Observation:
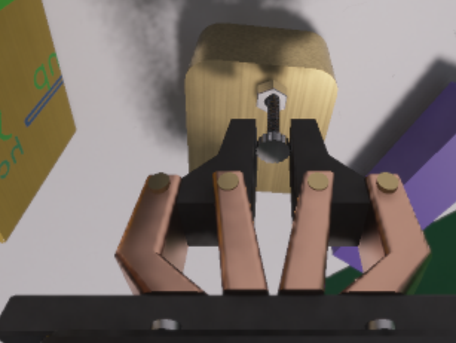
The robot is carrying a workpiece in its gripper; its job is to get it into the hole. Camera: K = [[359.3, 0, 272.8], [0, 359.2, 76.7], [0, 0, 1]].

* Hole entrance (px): (271, 101)
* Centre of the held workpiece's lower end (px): (273, 98)
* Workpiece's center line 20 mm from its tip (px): (273, 141)
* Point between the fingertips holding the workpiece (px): (273, 141)
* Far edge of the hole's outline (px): (271, 107)
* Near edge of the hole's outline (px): (271, 95)
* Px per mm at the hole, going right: 2.8
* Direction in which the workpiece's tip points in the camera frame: [0.01, -0.58, 0.82]
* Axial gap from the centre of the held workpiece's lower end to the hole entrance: 5.4 mm
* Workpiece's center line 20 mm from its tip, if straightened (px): (273, 141)
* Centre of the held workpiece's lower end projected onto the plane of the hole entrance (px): (273, 88)

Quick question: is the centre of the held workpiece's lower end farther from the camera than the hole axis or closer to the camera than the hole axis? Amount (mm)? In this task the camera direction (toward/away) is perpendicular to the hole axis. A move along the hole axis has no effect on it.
Closer, 6.2 mm

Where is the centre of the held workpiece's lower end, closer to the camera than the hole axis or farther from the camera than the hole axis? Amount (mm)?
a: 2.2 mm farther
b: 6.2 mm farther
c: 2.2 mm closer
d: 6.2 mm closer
d
